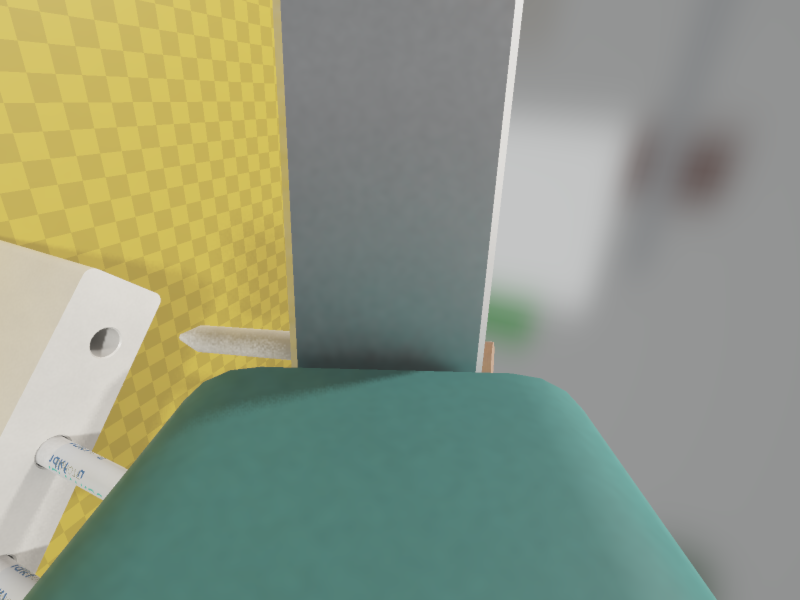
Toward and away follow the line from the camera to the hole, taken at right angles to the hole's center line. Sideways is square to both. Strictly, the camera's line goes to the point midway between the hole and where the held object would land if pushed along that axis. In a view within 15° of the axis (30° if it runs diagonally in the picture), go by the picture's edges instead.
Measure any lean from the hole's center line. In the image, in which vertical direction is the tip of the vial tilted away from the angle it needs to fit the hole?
Down
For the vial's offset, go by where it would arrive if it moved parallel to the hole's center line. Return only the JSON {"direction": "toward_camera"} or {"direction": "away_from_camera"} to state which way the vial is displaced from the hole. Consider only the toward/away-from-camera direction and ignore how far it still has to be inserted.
{"direction": "away_from_camera"}
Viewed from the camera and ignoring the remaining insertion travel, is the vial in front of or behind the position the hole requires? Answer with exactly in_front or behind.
behind
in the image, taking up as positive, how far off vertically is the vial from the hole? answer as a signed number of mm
+9.8 mm
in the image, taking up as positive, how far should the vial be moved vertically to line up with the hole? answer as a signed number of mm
-9.8 mm
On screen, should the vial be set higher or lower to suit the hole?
lower
